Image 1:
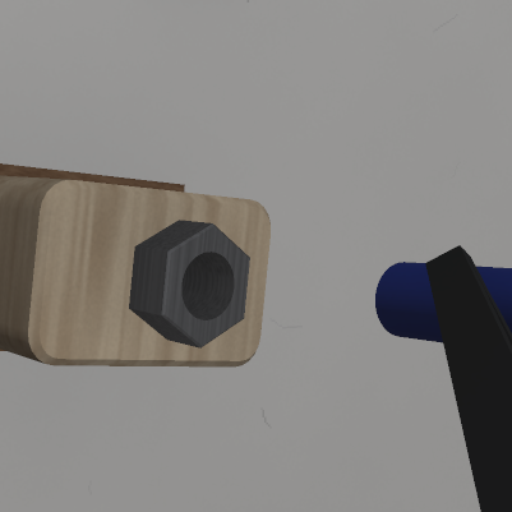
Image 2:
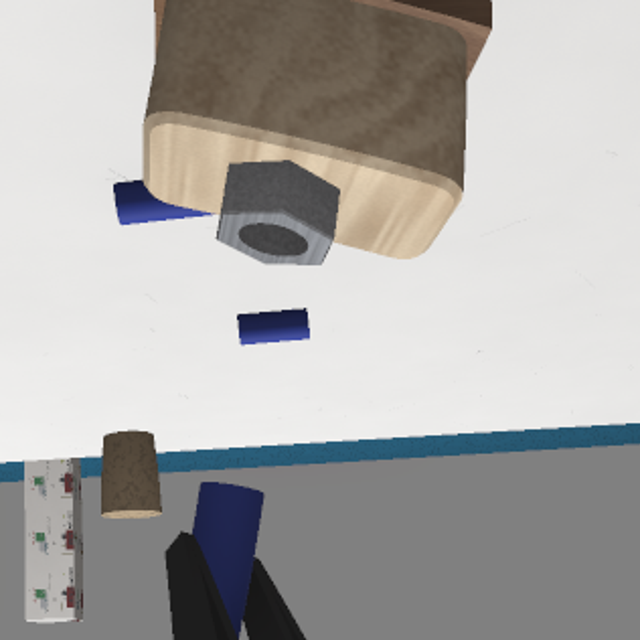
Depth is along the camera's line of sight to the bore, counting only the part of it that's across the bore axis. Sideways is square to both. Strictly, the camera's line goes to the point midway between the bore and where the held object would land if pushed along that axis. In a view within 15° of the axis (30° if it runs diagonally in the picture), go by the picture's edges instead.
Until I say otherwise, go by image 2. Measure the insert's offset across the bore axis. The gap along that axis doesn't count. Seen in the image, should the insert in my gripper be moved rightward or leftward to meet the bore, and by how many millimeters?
Leftward, 1 mm

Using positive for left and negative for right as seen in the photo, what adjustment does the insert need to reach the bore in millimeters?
+1 mm

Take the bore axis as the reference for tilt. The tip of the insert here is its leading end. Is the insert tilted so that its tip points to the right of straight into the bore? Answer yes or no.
no

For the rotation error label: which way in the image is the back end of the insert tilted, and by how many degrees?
Right, 4°

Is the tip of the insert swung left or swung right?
It's swung left.

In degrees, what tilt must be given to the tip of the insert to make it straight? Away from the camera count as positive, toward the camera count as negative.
+3°

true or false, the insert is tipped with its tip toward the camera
true

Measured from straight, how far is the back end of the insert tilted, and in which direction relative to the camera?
3°, away from the camera

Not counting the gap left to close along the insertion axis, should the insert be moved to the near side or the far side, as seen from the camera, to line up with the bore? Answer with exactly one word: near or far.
near
